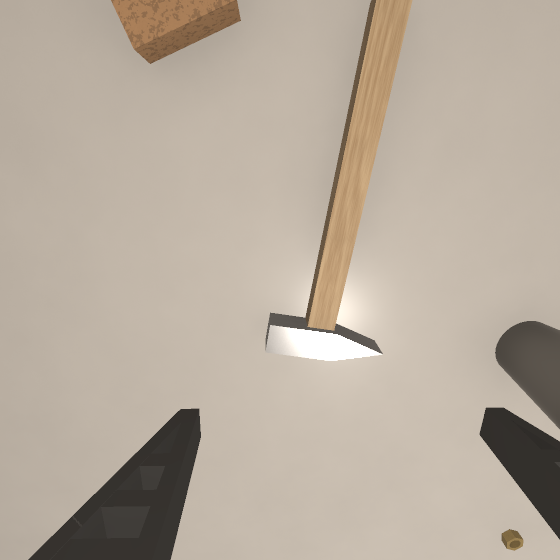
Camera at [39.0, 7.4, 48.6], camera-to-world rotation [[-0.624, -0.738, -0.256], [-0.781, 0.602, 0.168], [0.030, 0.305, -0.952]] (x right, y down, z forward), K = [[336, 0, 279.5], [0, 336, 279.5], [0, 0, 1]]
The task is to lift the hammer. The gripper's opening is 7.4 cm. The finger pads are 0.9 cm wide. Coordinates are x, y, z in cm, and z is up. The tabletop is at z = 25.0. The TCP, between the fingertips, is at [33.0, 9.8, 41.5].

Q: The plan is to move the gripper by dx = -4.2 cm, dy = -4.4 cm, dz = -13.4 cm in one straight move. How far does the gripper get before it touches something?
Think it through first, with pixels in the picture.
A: Path of the gripper's tip: [343, 422] to [393, 281]
Height above the table: 16.5 cm to 3.1 cm
Nothing is in the way.
Answer: All the way
